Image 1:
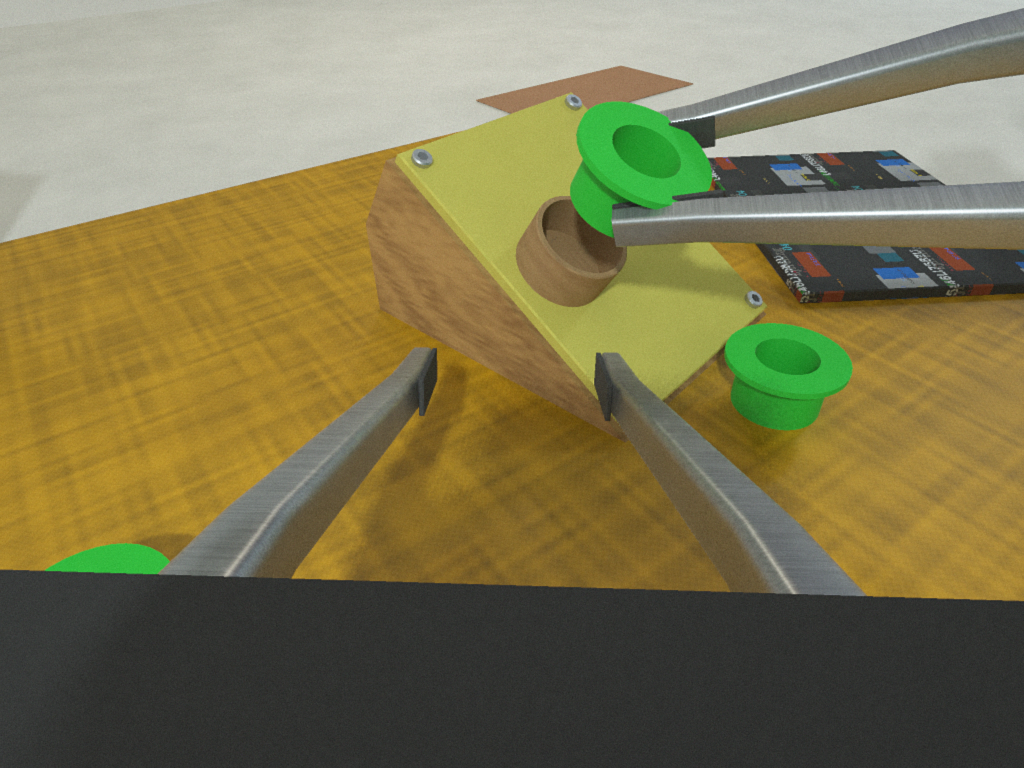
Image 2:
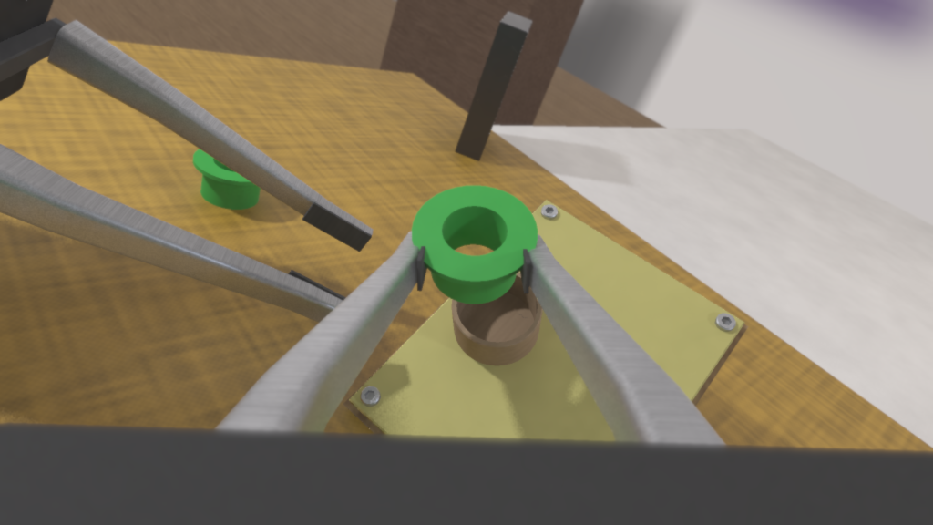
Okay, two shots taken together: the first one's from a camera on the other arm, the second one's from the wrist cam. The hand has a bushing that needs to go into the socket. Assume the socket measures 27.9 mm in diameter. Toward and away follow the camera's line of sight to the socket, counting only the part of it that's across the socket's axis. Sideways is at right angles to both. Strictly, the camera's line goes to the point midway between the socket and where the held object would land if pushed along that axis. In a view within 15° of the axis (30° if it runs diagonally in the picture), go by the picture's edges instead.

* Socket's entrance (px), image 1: x=583, y=235
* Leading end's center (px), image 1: x=615, y=203
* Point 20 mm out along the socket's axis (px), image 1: x=616, y=190
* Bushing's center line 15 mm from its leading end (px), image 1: x=641, y=160
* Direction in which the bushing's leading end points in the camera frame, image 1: [-0.29, 0.50, 0.81]
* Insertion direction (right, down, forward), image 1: [-0.38, 0.45, 0.81]
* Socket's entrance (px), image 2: x=496, y=304
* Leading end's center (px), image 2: x=473, y=268
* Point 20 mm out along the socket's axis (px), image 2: x=497, y=274
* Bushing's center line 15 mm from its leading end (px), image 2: x=474, y=237
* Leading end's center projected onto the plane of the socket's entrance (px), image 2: x=475, y=301
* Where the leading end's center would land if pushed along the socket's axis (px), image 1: x=578, y=252
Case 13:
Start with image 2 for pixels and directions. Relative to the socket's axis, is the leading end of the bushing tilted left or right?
Left
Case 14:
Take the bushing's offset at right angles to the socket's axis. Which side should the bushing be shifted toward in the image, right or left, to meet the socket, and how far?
Right, 7.5 mm
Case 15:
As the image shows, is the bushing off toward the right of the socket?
No
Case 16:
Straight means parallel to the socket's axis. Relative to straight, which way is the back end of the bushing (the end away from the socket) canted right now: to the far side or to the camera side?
Far side
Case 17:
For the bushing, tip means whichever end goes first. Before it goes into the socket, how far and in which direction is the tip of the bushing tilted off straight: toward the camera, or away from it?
5° toward the camera
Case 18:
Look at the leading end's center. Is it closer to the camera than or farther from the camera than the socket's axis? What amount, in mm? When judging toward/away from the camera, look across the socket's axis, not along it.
Farther, 1.3 mm
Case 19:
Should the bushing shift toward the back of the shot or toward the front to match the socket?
Toward the front
